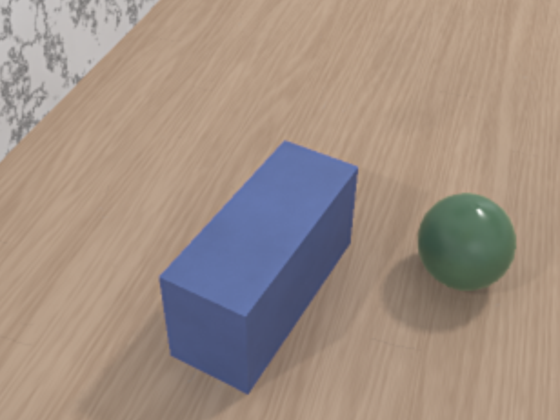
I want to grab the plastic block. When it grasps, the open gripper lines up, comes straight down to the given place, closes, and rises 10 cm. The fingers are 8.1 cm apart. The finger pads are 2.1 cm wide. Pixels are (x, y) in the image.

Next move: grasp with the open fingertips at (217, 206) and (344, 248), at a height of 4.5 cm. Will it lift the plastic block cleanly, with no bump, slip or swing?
Yes
